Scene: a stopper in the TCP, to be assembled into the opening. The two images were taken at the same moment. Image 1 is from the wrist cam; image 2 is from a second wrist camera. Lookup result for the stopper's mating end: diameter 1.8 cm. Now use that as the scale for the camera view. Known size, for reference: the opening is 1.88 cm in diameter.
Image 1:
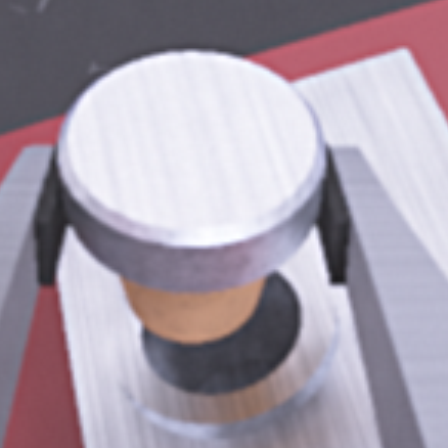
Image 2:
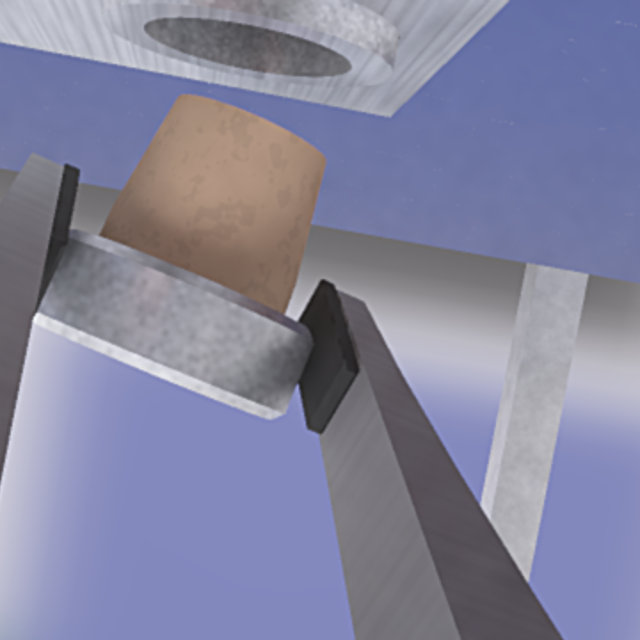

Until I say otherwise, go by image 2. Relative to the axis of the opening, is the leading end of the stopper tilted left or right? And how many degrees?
right, 13°
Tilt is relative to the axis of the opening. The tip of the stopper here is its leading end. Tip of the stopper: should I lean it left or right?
Left.
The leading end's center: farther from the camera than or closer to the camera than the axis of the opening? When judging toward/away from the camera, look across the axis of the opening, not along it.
farther
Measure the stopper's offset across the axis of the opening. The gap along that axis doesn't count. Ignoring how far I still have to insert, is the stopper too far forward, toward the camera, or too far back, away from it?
It's too far back.
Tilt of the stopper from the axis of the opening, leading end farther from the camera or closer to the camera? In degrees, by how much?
farther, 2°
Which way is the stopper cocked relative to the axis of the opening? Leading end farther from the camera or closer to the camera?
farther
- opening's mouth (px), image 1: [220, 323]
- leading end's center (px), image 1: [192, 286]
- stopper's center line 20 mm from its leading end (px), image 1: [191, 160]
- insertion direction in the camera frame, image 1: [0.24, 0.64, 0.73]
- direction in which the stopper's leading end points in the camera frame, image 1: [0.02, 0.66, 0.75]
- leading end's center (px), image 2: [252, 130]
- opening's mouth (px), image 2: [248, 49]
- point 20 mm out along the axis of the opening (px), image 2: [210, 271]
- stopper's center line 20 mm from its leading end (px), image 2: [168, 335]
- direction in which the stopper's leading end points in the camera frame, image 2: [0.38, -0.92, -0.02]
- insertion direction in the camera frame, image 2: [0.17, -0.98, -0.09]
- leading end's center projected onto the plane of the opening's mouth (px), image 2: [265, 54]
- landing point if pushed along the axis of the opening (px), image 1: [205, 321]
